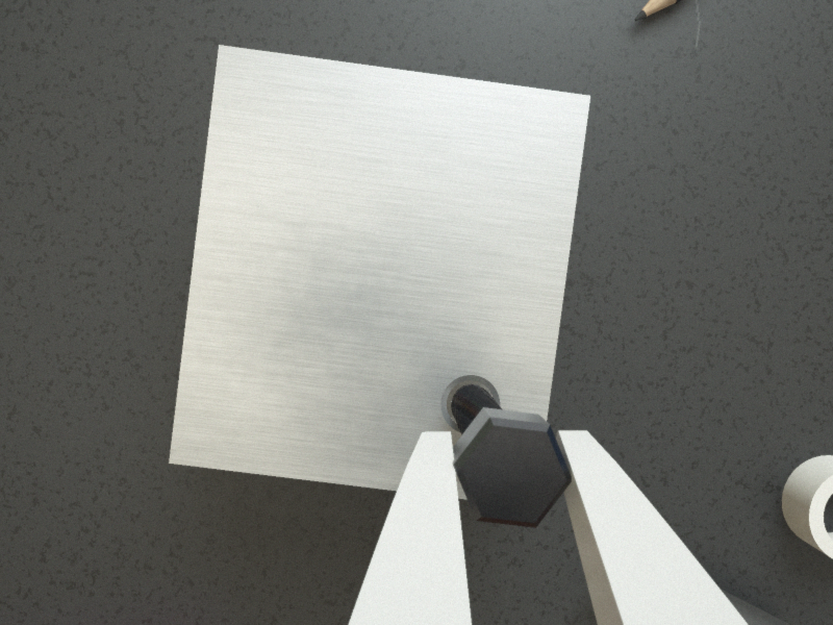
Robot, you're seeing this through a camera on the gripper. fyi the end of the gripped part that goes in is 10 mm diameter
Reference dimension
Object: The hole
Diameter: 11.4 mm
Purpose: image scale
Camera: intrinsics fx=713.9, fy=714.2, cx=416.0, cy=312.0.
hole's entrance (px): (470, 404)
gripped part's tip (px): (471, 404)
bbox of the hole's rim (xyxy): [446, 381, 494, 428]
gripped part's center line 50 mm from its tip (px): (501, 453)
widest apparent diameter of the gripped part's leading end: 41 px
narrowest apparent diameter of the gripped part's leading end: 40 px
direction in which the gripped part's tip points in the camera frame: [-0.02, -0.03, 1.00]
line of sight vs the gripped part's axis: 11°
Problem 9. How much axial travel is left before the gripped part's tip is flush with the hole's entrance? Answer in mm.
Hard to tell when looking along the axis: about 0 to 9 mm. A look from the side would settle it.
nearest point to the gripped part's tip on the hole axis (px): (471, 406)
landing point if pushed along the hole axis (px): (470, 402)
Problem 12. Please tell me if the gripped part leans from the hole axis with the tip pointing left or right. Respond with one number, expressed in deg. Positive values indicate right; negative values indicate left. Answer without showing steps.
0
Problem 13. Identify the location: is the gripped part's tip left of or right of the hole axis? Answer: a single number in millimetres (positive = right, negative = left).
0
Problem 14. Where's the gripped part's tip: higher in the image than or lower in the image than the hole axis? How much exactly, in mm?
higher, 1 mm
